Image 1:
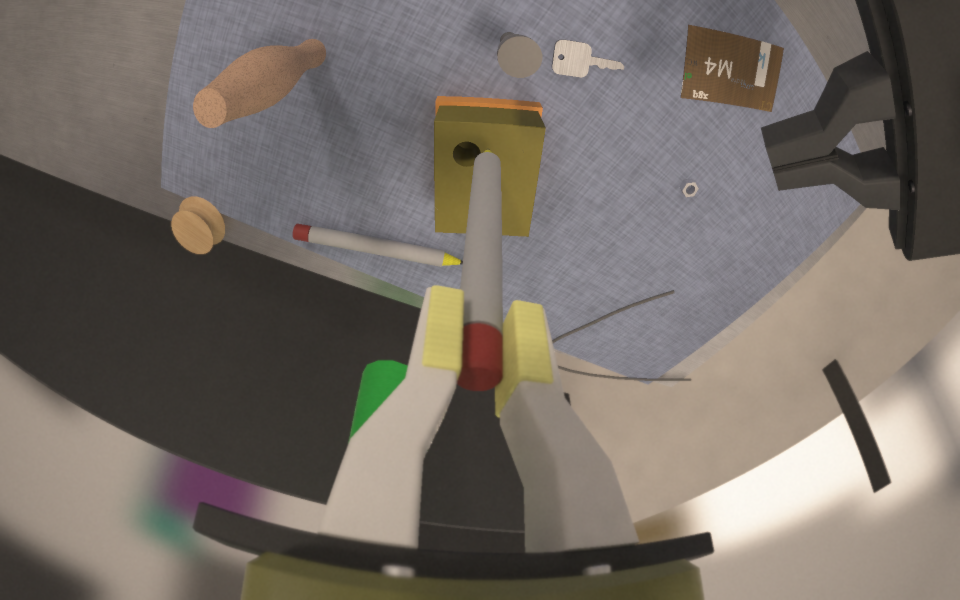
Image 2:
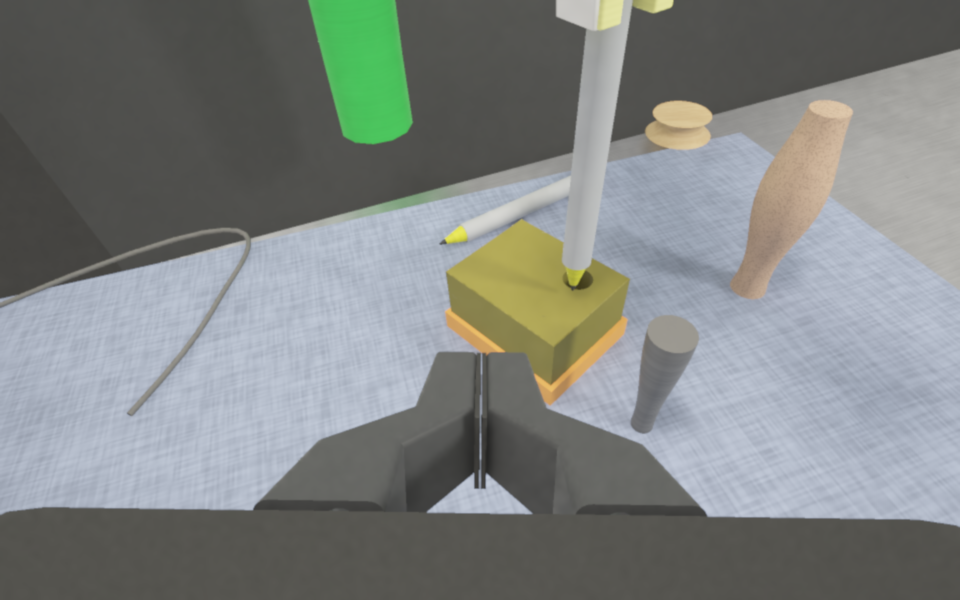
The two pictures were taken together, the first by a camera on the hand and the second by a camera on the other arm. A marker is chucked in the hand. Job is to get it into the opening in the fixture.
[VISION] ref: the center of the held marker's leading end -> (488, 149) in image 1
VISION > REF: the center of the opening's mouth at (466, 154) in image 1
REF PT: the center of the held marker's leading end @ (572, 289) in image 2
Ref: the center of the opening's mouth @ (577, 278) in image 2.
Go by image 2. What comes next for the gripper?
Move the marker 2 mm right and 13 mm to the far side. Then guide it straight in.
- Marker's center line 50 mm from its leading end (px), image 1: (486, 192)
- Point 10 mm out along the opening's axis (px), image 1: (466, 161)
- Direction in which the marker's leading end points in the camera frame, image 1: [0.04, -0.71, 0.70]
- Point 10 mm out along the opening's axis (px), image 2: (579, 264)
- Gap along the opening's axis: 4 mm
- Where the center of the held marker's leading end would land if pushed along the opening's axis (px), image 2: (571, 295)
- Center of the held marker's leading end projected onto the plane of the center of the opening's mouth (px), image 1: (487, 146)
